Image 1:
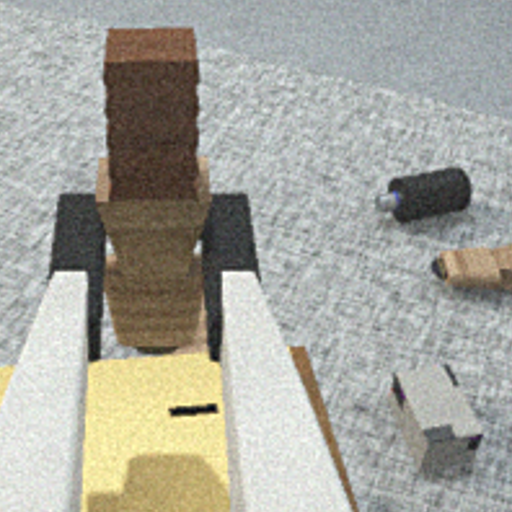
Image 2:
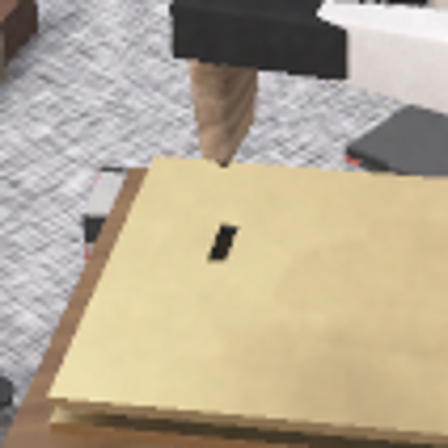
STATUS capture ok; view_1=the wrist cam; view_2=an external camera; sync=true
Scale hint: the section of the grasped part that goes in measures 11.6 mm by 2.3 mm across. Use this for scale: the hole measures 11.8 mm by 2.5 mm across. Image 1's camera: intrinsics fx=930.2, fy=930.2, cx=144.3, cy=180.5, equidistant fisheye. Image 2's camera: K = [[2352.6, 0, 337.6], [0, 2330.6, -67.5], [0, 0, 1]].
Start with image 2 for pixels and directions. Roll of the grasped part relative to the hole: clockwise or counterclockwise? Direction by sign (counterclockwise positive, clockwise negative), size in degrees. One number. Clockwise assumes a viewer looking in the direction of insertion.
-5.9
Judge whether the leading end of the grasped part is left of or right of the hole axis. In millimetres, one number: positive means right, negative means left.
1.8
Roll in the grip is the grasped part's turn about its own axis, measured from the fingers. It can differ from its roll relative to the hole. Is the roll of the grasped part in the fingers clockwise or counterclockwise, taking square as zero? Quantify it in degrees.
0.0°
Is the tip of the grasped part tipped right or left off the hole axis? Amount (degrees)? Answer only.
right, 0.3°
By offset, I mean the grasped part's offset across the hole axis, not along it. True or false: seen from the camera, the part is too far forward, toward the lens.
True
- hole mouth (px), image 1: x=193, y=410
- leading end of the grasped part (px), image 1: x=156, y=353
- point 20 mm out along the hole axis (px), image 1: x=196, y=356
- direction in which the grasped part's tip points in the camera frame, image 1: [0.02, 0.83, 0.56]
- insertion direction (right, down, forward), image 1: [0.00, 0.83, 0.56]
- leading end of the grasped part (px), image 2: x=229, y=159
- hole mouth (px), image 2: x=223, y=243
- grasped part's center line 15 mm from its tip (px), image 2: x=226, y=92
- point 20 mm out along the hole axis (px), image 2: x=219, y=157
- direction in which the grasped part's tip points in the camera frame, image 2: [0.02, 0.89, 0.46]
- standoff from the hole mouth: 26.4 mm
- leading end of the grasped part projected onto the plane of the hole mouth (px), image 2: x=233, y=275
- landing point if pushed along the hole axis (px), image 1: x=155, y=426
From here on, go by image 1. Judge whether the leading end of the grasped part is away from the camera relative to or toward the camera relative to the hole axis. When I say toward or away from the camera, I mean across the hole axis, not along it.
toward
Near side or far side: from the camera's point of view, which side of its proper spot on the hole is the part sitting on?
Near side
